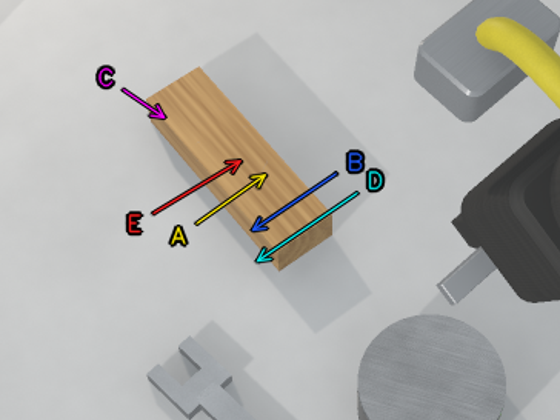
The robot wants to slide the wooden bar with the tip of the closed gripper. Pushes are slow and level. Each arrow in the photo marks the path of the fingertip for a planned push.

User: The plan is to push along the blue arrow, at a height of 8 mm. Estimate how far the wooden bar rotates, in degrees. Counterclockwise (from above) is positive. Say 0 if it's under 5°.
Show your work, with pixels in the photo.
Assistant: The push goes from (336, 173) to (253, 230).
In the photo, it goes mostly left.
The center of mass is at (238, 166).
The push's line passes below the center of mass.
Pushing left, below the center of mass, turns it clockwise.
Answer: -32
